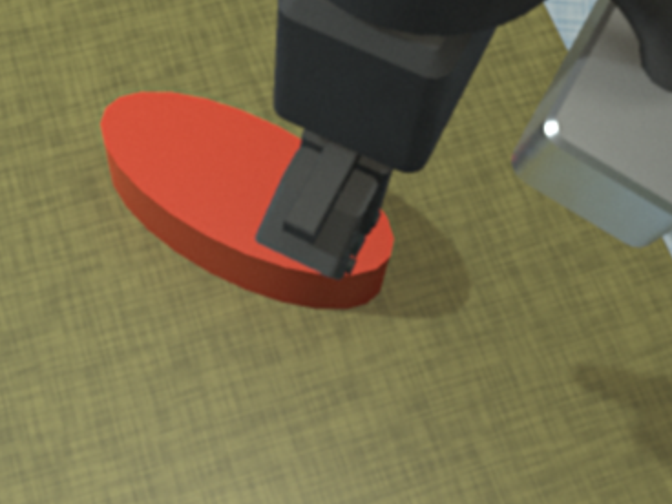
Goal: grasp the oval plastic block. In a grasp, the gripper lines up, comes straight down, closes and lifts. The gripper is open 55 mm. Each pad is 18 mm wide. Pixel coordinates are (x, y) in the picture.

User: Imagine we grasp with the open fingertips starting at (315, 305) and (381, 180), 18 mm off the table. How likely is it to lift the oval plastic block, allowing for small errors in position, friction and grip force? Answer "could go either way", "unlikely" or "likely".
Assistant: likely
